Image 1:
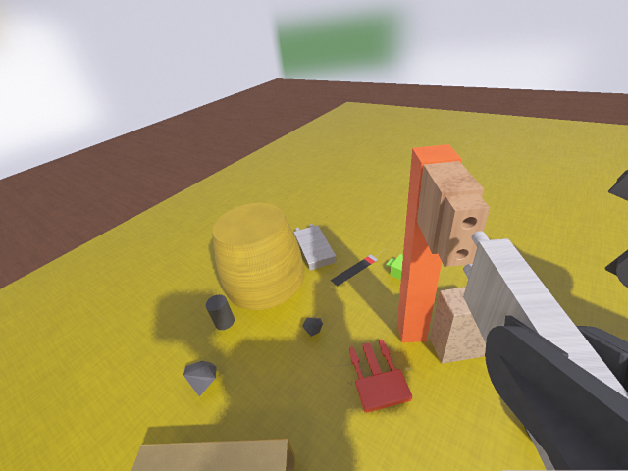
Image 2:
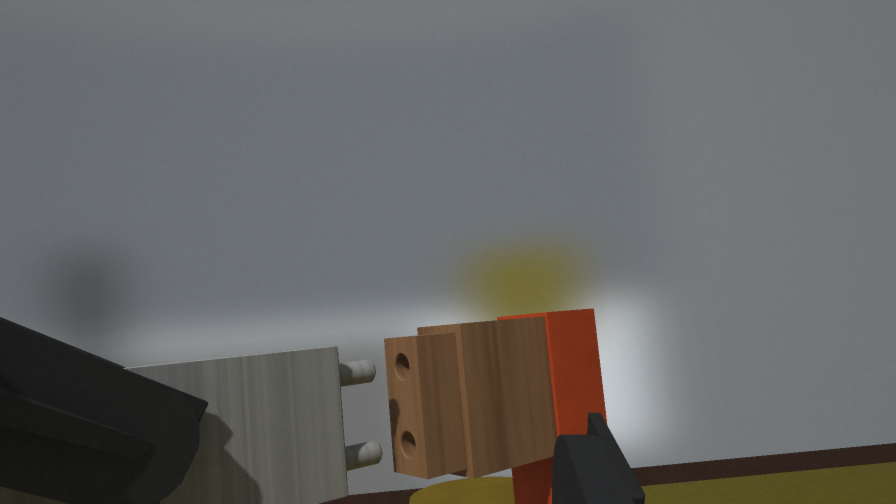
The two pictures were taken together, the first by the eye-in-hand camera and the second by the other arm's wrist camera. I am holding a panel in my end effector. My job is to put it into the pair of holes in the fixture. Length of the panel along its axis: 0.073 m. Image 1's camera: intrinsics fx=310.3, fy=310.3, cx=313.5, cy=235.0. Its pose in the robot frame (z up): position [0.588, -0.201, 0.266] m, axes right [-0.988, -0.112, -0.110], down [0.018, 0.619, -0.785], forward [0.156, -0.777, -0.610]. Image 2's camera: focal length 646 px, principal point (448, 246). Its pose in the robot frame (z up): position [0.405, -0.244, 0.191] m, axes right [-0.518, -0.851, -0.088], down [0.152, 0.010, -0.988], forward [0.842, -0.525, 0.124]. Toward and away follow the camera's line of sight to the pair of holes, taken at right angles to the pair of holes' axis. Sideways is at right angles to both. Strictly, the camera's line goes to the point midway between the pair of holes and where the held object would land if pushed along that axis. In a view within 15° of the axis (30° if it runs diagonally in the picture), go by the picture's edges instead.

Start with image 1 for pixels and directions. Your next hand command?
It's lined up and straight, so guide it straight in.
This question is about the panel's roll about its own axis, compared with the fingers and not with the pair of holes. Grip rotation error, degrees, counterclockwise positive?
+6°
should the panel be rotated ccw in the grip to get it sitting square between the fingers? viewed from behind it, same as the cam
no
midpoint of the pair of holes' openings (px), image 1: (465, 239)
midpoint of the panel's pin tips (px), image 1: (472, 251)
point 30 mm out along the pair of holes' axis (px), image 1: (496, 290)
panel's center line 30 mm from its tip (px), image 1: (507, 309)
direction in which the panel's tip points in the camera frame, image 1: [0.01, -0.62, 0.79]
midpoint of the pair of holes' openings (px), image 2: (404, 405)
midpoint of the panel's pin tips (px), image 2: (374, 410)
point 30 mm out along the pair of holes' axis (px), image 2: (283, 426)
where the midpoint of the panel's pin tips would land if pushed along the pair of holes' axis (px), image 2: (404, 405)
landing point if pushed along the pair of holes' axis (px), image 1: (465, 239)
